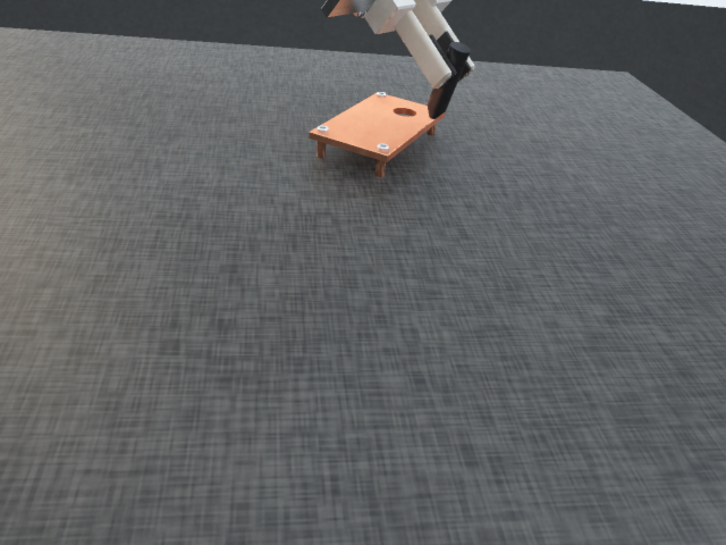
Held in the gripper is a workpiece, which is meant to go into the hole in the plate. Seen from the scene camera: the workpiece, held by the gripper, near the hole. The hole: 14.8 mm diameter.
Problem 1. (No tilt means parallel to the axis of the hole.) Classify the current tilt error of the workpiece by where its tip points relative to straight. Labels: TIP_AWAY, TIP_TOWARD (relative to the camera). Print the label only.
TIP_AWAY
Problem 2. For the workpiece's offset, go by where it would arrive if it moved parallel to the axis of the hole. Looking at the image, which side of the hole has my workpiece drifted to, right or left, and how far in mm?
Right, 16.9 mm
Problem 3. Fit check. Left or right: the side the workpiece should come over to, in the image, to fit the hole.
Left
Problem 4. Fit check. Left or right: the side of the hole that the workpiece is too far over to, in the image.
Right
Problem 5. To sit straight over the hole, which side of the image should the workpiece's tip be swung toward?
Right
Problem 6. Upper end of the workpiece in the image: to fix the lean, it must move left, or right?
left
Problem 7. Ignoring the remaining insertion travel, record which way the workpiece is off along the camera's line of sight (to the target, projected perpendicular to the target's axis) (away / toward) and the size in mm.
Toward, 14.6 mm
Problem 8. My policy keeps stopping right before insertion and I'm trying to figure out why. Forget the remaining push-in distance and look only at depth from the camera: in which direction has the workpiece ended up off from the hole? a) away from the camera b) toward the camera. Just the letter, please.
b
